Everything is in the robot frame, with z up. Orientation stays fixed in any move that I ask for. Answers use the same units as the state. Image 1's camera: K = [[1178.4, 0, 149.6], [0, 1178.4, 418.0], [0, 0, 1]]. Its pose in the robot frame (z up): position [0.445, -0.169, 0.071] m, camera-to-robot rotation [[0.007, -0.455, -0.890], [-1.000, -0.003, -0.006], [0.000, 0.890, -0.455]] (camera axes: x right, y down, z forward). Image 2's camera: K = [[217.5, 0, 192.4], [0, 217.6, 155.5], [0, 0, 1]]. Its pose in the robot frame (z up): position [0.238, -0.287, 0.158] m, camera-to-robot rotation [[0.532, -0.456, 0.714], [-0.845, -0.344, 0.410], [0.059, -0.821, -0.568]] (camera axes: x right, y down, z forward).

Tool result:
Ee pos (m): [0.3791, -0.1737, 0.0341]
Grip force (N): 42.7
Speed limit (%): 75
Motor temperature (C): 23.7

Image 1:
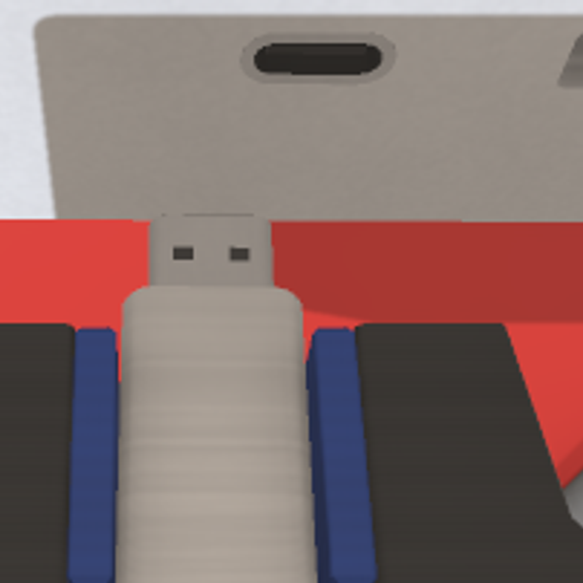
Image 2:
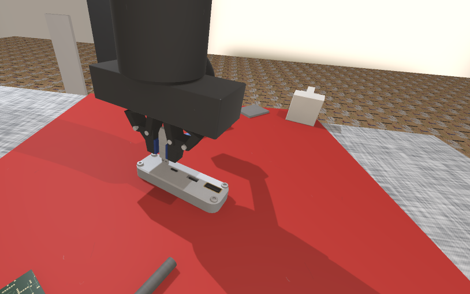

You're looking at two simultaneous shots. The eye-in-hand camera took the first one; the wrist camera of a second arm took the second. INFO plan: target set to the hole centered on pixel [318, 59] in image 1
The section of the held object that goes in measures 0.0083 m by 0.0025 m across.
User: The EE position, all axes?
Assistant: [0.3791, -0.1737, 0.0341]

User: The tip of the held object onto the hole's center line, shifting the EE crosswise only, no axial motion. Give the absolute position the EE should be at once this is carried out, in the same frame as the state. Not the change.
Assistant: [0.3848, -0.1809, 0.0341]

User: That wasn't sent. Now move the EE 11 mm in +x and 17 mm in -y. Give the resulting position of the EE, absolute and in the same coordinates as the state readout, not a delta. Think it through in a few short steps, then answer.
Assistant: Now at [0.3791, -0.1737, 0.0341]
Move by [0.0110, -0.0170, 0.0000]
x: 0.3791 + 0.0110 = 0.3901
y: -0.1737 - 0.0170 = -0.1907
z: 0.0341 + 0.0000 = 0.0341
Answer: [0.3901, -0.1907, 0.0341]
